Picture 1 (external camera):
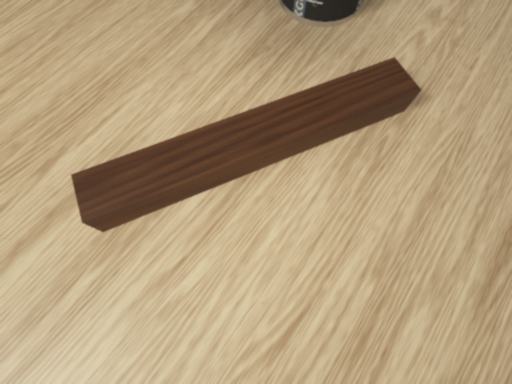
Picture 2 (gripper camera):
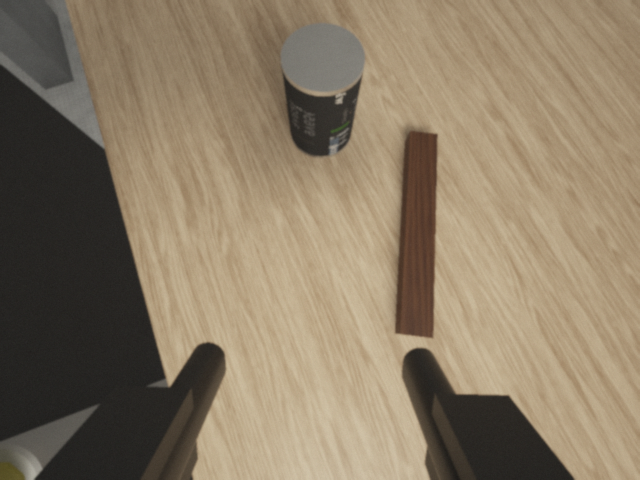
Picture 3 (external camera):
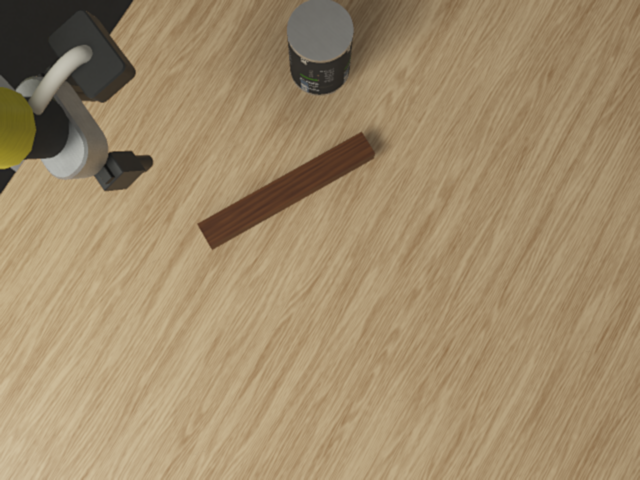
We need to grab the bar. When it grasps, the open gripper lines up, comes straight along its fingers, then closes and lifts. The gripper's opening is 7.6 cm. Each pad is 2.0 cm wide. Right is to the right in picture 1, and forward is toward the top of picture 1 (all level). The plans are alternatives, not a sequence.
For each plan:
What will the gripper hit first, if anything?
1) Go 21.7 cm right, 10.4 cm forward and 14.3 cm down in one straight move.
The can
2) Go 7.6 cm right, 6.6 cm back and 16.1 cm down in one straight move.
Nothing
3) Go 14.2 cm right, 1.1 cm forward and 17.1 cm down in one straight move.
The bar
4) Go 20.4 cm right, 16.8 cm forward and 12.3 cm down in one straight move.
The can
